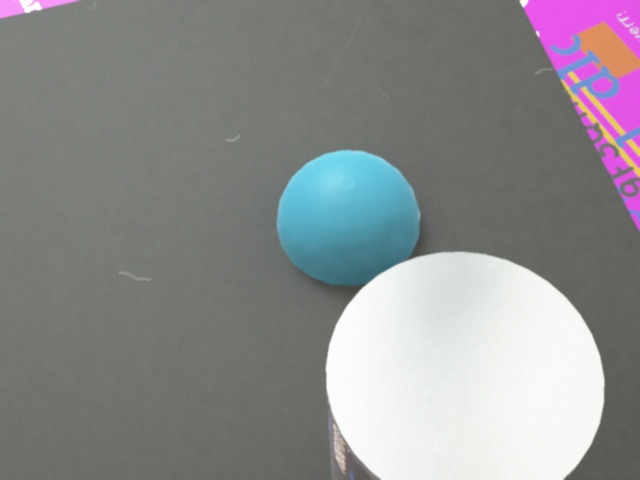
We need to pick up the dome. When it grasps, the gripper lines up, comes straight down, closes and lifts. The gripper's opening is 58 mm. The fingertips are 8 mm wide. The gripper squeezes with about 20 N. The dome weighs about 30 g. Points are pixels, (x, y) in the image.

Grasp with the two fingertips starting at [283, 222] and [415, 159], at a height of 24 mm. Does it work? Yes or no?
No
